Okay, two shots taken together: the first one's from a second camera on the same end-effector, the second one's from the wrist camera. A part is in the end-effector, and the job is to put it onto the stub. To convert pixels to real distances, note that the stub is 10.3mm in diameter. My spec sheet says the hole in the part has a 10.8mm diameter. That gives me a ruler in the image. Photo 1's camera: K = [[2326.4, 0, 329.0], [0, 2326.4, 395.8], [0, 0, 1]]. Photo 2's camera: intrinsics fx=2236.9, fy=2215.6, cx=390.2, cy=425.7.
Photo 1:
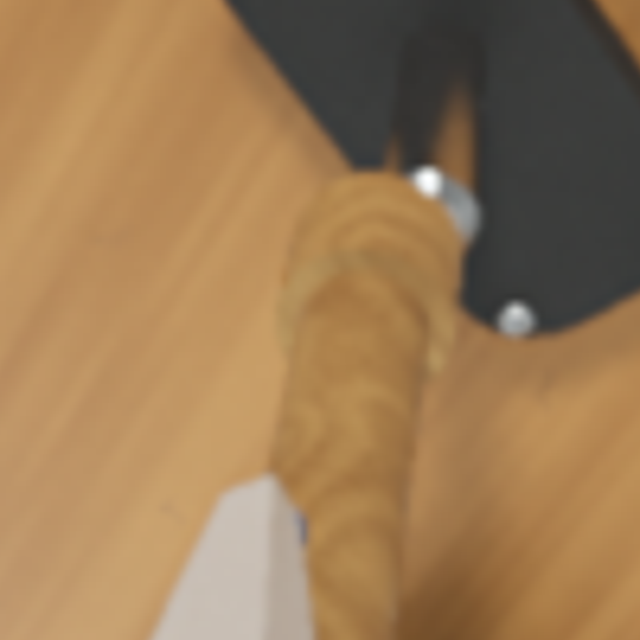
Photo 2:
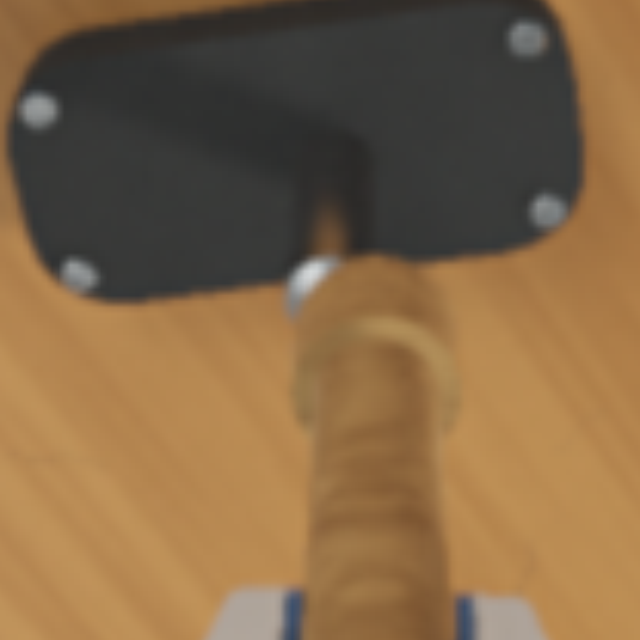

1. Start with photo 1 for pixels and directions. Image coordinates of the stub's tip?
(427, 225)

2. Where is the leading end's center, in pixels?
(376, 247)

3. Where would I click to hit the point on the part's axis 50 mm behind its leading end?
(326, 557)

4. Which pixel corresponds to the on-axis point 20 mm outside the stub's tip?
(417, 326)

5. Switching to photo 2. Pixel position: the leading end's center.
(376, 329)

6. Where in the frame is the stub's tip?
(331, 309)

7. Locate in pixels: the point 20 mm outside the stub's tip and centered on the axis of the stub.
(330, 396)

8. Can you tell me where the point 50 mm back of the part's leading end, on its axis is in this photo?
(377, 584)

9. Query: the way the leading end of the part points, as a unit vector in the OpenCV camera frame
[-0.01, -0.47, 0.88]

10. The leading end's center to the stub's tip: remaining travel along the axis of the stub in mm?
10.3 mm

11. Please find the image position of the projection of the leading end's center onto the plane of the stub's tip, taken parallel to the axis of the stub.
(375, 286)

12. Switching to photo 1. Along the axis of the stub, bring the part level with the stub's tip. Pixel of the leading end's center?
(383, 198)

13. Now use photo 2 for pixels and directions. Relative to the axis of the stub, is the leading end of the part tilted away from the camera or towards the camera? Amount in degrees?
Away, 1°

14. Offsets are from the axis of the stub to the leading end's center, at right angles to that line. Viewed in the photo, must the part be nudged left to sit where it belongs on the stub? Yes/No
Yes

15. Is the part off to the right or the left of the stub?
It's off to the right.

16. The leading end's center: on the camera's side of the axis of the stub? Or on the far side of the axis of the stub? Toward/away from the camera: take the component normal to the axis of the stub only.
Camera's side

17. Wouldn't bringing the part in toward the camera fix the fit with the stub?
No
